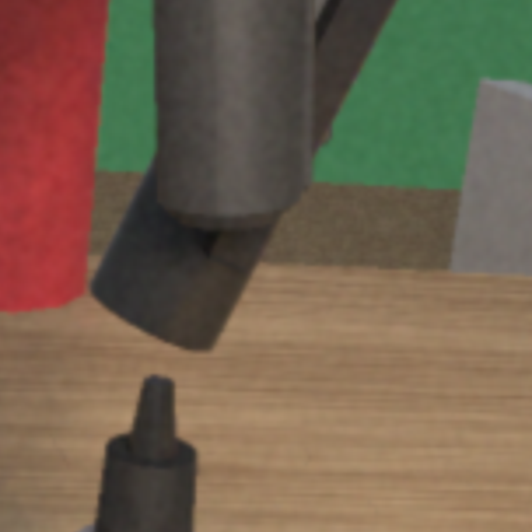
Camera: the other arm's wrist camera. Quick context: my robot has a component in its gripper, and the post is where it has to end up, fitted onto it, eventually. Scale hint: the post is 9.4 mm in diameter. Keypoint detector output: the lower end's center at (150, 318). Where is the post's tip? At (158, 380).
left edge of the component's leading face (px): (87, 287)
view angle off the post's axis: 70 degrees
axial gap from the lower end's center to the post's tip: 5.9 mm
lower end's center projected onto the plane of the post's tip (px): (144, 380)

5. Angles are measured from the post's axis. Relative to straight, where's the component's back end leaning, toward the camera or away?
It's leaning away from the camera.

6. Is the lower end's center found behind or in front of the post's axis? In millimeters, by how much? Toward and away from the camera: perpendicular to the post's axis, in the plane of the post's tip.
in front, 0.5 mm
